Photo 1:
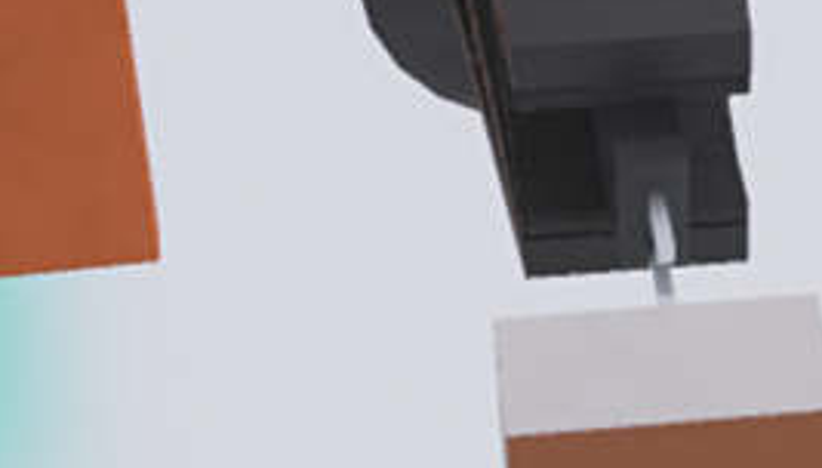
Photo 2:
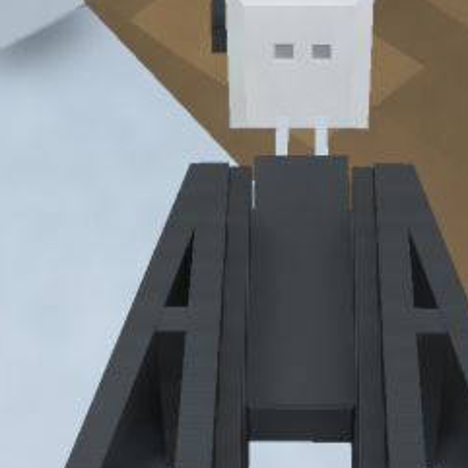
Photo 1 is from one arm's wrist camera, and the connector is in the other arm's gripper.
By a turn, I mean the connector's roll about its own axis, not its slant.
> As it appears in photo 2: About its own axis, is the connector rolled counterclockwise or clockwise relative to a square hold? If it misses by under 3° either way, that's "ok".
ok
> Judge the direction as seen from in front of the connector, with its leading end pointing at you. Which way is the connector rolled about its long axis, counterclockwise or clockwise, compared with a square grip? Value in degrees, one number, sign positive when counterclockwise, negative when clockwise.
0
